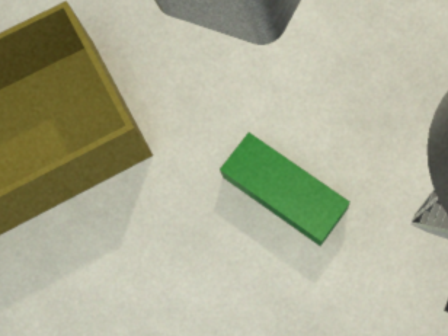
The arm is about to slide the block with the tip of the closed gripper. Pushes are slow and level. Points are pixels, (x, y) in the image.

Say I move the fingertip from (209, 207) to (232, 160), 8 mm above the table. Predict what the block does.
It slides, and turns clockwise by about 20° (seen from above).
